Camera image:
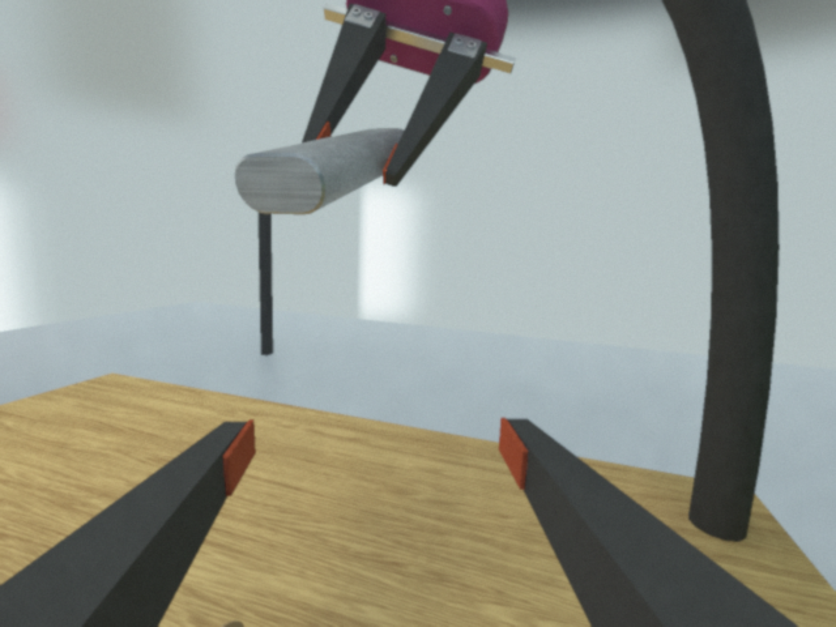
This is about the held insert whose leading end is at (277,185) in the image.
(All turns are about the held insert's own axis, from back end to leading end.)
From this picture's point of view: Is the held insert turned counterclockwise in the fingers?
yes

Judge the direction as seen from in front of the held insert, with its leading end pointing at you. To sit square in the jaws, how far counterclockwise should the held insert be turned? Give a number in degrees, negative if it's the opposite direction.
-16

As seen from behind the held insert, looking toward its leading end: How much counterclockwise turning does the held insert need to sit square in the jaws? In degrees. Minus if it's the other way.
16

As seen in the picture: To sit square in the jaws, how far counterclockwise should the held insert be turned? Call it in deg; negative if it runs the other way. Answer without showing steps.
-16
